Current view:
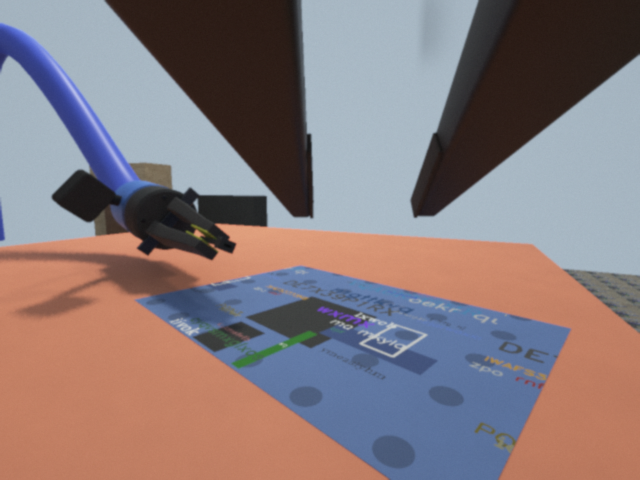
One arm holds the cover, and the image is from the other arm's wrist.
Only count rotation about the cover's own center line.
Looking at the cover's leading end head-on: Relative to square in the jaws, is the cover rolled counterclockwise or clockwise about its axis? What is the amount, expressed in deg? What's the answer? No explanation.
Counterclockwise, 14.9°
